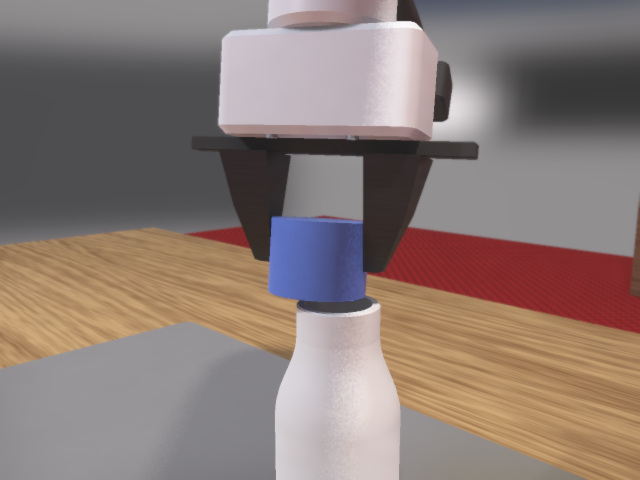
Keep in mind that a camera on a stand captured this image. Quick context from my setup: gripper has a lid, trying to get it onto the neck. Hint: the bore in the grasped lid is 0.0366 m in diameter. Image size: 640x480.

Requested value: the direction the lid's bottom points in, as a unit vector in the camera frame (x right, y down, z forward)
[-0.06, 1.00, 0.07]
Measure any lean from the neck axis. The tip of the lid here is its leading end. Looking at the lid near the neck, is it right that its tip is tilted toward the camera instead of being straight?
Yes
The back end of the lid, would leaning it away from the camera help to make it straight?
No
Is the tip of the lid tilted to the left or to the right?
The tip is tilted to the left.
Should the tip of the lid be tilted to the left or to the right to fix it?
The tip should be tilted to the right.
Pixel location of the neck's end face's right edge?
(378, 302)
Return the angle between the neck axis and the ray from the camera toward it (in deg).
74
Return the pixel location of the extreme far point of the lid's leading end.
(317, 285)
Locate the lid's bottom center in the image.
(316, 292)
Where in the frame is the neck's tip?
(338, 302)
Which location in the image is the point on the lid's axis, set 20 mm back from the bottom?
(319, 245)
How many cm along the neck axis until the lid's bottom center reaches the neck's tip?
0.33 cm
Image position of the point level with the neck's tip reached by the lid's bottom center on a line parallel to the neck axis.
(316, 300)
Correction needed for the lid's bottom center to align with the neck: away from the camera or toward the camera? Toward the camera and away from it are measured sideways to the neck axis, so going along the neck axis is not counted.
Toward
